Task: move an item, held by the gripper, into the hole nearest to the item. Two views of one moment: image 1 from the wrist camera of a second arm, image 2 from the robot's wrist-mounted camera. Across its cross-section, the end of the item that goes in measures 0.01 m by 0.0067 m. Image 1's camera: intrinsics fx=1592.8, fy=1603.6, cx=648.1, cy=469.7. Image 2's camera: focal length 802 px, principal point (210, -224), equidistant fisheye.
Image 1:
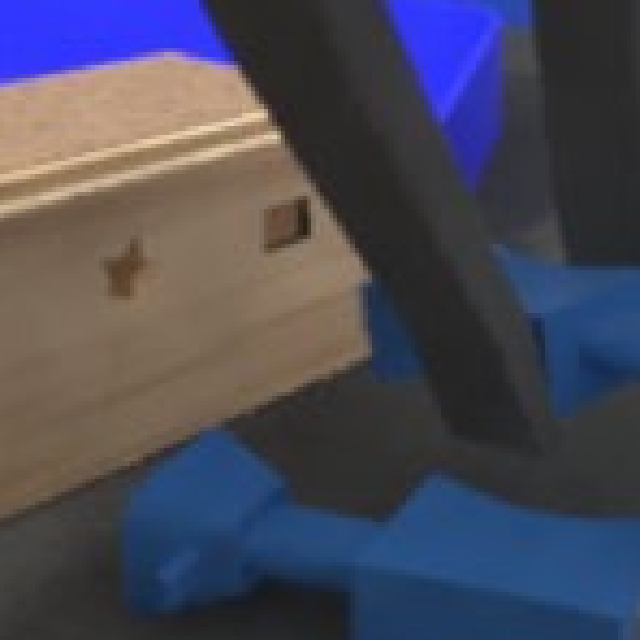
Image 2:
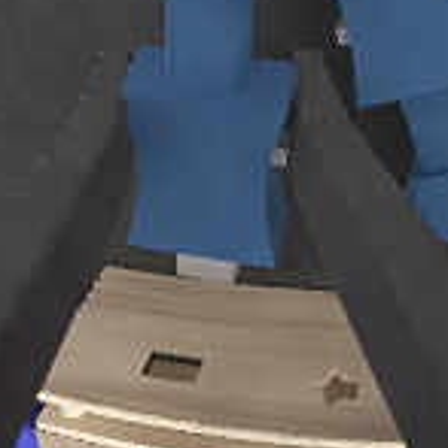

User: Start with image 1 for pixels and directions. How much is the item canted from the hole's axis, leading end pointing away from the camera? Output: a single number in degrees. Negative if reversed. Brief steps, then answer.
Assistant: Leading end at (380, 298)
30 mm back along its center line: (534, 326)
If it were straight, that would be at (547, 350)
The difference has a component of 16.5 px towards the camera
At about 3.85 px/mm, that's 16.5 / 3.85 = 4.3 mm
Its back end leans asin(4.3 / 30) = 8° that way, so its leading end points away from the camera
Final answer: 8
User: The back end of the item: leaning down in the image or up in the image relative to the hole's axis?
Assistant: up
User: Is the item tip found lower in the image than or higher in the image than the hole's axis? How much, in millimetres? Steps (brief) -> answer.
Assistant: Leading end at (380, 298), hole at (287, 224)
Gap along the axis ≈ 25.5 mm
Pushed straight in, it lands at (252, 258)
Its miss has a component of 42.4 px down in the image
Scale that way ≈ 6.5 px/mm
Offset = 42.4 / 6.5 = 6.5 mm
Final answer: lower, 6.5 mm
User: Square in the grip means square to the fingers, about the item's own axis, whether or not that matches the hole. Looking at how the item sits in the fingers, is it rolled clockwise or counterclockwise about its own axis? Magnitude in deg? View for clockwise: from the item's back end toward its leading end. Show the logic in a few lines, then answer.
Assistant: Across its leading end, its midline runs from (377, 277) to (383, 319)
Square in the fingers, that would run from (374, 278) to (386, 317)
So it's rolled about 13° clockwise
Final answer: clockwise, 13°
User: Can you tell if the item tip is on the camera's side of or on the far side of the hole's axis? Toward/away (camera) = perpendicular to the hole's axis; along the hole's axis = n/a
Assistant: camera's side
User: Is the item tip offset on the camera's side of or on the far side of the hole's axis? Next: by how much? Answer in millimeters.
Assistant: camera's side, 5.4 mm
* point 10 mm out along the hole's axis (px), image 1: (335, 238)
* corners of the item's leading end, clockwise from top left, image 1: (353, 285), (400, 268), (406, 310), (359, 328)
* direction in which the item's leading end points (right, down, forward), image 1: [-0.80, -0.19, 0.57]
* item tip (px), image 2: (209, 267)
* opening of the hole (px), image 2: (172, 367)
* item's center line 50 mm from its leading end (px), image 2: (209, 38)
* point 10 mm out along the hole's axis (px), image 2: (168, 333)
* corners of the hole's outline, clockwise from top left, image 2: (152, 351), (204, 359), (194, 384), (140, 375)
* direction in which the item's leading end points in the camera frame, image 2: [0.00, 0.97, 0.23]
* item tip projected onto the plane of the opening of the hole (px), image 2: (216, 361)
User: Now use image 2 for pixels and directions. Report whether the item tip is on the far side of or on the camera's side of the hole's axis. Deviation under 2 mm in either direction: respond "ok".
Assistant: ok
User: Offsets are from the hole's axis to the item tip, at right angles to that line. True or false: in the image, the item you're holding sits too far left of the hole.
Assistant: False
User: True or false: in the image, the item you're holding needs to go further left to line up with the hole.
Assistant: True
